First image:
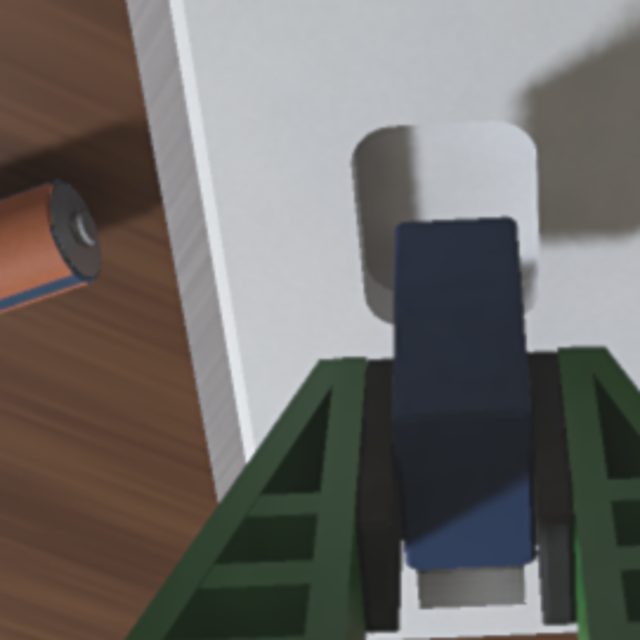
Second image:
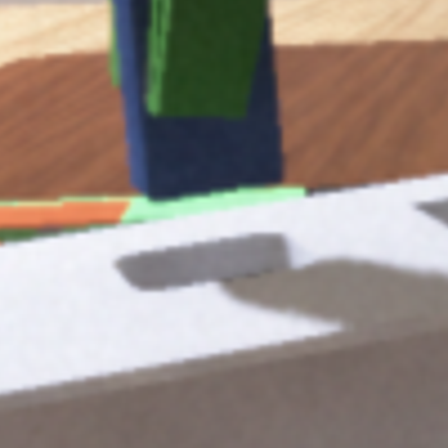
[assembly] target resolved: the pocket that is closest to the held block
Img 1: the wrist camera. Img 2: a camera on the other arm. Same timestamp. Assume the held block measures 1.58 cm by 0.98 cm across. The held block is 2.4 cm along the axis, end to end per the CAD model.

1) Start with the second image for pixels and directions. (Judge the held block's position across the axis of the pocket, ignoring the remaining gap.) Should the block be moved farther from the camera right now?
Yes
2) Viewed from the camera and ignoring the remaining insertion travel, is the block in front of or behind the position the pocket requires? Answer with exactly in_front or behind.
in_front
